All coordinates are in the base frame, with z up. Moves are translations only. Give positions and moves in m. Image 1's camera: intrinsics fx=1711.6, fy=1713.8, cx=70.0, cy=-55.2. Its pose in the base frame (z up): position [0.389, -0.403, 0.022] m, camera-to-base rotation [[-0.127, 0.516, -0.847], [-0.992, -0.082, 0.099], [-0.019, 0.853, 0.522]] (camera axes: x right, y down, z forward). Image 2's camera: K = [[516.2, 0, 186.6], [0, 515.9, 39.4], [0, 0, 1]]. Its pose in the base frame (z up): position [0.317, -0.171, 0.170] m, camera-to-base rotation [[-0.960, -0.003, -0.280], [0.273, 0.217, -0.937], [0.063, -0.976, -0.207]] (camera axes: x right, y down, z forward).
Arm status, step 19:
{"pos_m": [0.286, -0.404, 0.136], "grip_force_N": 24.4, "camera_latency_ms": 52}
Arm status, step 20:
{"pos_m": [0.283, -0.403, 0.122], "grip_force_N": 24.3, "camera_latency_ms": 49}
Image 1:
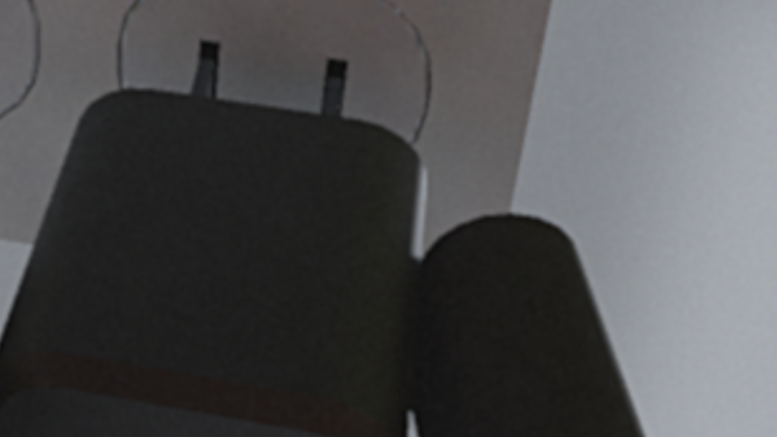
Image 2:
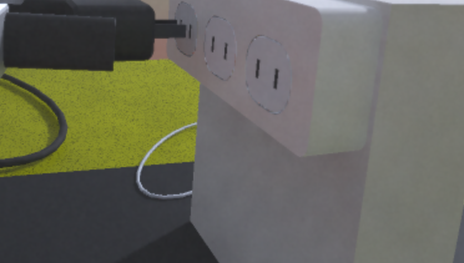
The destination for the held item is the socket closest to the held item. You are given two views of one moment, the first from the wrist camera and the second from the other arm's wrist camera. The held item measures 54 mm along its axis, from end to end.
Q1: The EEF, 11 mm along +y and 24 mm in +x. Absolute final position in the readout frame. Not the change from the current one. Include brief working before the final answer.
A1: Now at [0.283, -0.403, 0.122]
Move by [0.024, 0.011, 0.000]
x: 0.283 + 0.024 = 0.307
y: -0.403 + 0.011 = -0.392
z: 0.122 + 0.000 = 0.122
=> [0.307, -0.392, 0.122]

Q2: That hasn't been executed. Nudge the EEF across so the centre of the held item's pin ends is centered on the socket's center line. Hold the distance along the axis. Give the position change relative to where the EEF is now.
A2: [0.000, 0.000, 0.000]

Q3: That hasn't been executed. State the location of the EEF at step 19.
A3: [0.286, -0.404, 0.136]

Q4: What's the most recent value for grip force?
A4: 24.3 N
